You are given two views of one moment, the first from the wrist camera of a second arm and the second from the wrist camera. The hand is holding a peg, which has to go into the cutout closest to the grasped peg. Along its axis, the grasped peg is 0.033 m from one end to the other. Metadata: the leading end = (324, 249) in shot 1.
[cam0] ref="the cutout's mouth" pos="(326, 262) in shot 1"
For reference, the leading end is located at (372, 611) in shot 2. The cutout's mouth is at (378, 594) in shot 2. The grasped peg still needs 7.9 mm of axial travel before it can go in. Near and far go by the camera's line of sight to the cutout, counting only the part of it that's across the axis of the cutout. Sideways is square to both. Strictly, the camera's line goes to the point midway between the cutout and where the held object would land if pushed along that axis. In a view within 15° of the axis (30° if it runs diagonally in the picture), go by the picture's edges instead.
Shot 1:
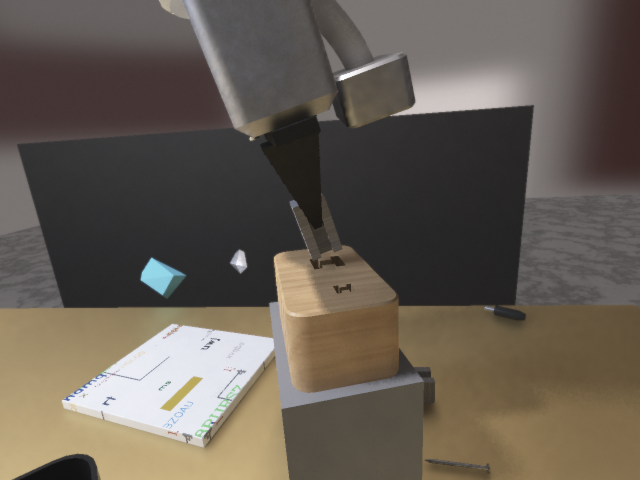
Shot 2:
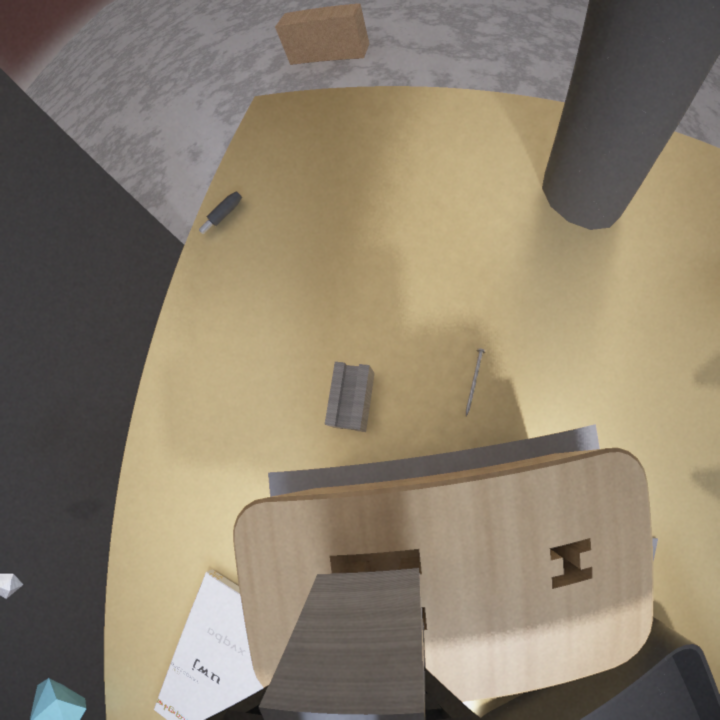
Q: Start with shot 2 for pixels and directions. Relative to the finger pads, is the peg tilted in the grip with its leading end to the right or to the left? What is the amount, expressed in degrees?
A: 0°
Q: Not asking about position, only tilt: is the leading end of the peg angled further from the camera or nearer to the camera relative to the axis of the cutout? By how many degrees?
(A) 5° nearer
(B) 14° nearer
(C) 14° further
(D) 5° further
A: B
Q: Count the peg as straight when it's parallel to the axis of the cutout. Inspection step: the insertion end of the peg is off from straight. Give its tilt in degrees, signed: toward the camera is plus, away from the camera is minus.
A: 14°
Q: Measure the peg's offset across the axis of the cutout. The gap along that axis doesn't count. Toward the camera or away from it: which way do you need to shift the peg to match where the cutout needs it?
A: Toward
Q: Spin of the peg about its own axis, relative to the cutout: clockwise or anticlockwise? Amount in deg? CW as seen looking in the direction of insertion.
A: Clockwise, 1°
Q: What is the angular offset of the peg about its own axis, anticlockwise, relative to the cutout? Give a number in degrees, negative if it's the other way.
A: -1
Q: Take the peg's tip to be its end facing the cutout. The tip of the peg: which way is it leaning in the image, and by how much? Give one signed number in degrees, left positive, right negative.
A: 9°
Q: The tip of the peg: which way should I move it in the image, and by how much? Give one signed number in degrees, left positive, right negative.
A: -9°
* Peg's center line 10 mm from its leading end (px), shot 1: (319, 235)
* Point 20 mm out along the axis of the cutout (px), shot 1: (324, 230)
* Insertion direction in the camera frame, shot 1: [0.06, 0.96, 0.27]
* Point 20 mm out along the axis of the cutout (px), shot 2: (361, 632)
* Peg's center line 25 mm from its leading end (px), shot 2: (357, 709)
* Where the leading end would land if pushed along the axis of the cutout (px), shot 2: (378, 597)
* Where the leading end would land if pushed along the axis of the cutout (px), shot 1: (325, 262)
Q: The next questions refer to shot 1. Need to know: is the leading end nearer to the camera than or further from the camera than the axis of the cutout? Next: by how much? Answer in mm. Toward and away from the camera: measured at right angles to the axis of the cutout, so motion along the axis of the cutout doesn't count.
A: 0 mm
